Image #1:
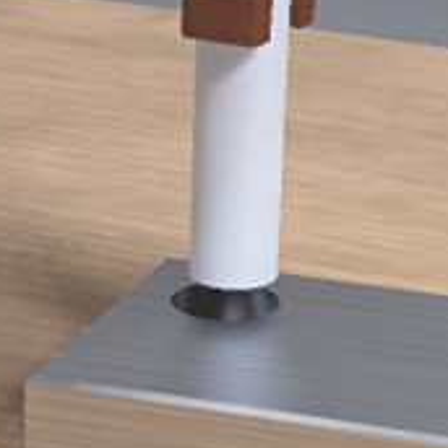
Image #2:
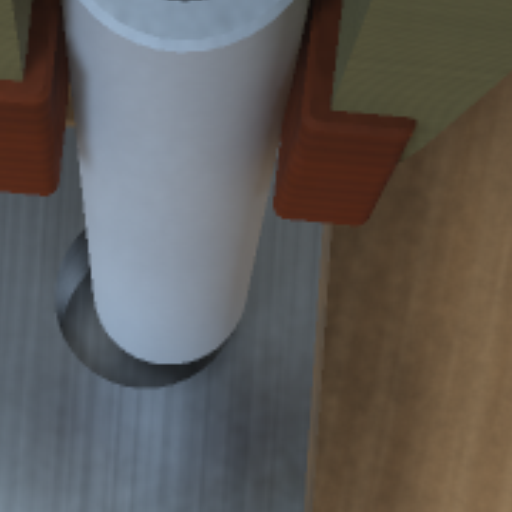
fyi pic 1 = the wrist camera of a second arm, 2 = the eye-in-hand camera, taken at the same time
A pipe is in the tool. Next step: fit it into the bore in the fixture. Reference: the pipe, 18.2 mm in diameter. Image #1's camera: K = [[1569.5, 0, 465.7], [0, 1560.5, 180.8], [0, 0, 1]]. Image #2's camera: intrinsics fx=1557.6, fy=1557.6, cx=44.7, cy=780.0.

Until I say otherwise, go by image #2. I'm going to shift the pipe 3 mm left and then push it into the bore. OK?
Yes. It's already straight, so go ahead.
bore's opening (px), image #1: [225, 300]
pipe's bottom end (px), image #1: [233, 273]
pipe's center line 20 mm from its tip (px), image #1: [236, 182]
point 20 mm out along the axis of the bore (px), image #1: [229, 209]
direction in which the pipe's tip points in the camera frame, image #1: [-0.08, 0.96, 0.28]
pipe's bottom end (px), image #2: [170, 287]
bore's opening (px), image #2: [147, 295]
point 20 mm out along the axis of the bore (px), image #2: [147, 240]
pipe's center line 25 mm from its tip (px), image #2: [173, 212]
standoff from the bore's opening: 5 mm
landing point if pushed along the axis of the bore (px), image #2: [169, 301]
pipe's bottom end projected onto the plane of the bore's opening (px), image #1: [232, 296]
